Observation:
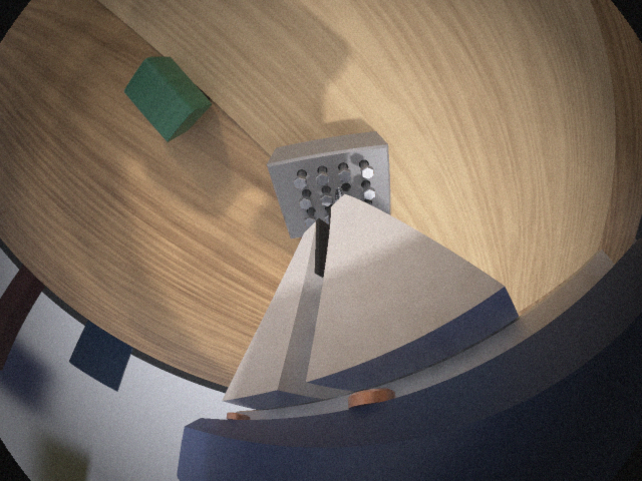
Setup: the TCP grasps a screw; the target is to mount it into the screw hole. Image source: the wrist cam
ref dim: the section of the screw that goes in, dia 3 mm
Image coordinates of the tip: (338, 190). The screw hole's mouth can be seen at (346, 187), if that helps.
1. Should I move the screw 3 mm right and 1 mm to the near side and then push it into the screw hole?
Not yet. Swing the screw's tail end 5 degrees right and 4 degrees to the near side, pivoting on its tip. Then make that move, and slide it straight in.
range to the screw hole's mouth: 10.2 cm
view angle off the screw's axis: 32 degrees
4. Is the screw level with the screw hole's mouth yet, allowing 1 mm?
yes
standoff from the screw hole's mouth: 0 mm
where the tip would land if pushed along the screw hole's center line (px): (338, 190)
